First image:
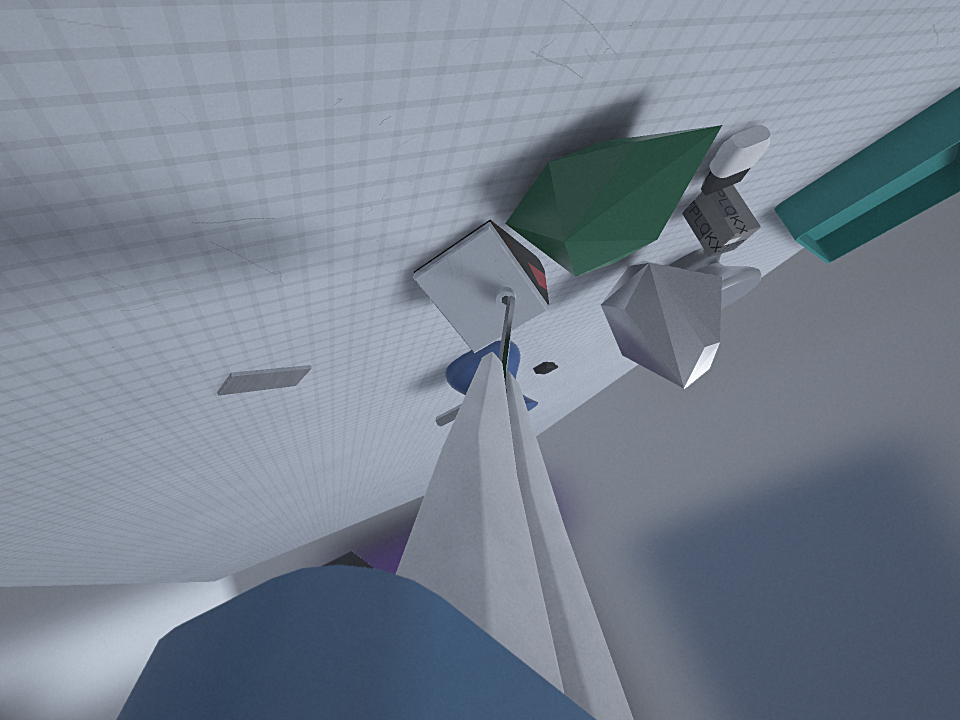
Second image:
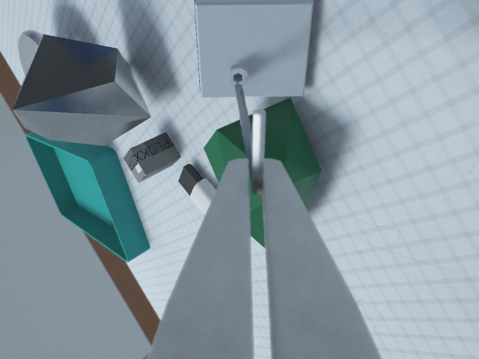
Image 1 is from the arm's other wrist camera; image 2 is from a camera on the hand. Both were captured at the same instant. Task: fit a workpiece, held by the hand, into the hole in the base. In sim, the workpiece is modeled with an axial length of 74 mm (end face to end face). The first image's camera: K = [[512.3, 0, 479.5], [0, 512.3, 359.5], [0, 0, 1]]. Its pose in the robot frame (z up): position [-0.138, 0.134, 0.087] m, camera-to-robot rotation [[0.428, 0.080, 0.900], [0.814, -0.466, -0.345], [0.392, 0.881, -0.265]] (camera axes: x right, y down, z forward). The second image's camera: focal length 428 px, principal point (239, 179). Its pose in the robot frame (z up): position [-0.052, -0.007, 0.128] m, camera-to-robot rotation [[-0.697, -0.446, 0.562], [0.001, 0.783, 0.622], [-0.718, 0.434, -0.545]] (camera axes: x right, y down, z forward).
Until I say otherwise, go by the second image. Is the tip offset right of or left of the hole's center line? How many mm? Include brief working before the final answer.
Tip at (238, 86), hole at (238, 78)
Gap along the axis ≈ 2.5 mm
Pushed straight in, it lands at (238, 84)
Its miss has a component of 0.5 px left
Scale that way ≈ 2.26 px/mm
Offset = 0.5 / 2.26 = 0.2 mm
=> 0.2 mm left

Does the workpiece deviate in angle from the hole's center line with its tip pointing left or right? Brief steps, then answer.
Tip at (238, 86)
50 mm back along its center line: (249, 147)
If it were straight, that would be at (243, 151)
The difference has a component of 6.6 px right
At about 2.87 px/mm, that's 6.6 / 2.87 = 2.3 mm
Its back end leans asin(2.3 / 50) = 3° that way, so its tip points left
=> Left

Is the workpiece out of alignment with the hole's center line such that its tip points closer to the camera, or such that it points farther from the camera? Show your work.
Tip at (238, 86)
50 mm back along its center line: (249, 147)
If it were straight, that would be at (243, 151)
The difference has a component of 3.6 px closer to the camera
At about 2.36 px/mm, that's 3.6 / 2.36 = 1.5 mm
Its back end leans asin(1.5 / 50) = 2° that way, so its tip points farther from the camera
=> Farther

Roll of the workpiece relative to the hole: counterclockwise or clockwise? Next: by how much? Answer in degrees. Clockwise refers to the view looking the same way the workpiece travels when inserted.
Hard to tell from this view: probably between 20 degrees clockwise and 10 degrees counterclockwise. A closer look or another angle would help.

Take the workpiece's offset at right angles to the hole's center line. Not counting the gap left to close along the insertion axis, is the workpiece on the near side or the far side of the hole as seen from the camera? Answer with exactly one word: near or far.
far

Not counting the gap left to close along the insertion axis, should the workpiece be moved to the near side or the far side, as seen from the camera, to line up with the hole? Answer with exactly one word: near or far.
near
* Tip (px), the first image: (511, 299)
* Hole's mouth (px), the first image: (505, 300)
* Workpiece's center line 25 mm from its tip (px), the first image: (508, 324)
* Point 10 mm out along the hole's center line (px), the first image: (505, 310)
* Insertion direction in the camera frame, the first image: [0.06, -0.53, 0.85]
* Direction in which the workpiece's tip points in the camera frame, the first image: [0.11, -0.51, 0.85]
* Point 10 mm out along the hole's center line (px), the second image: (239, 88)
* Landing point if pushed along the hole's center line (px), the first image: (511, 297)

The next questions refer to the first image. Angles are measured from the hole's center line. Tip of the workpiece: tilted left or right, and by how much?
Right by 3°
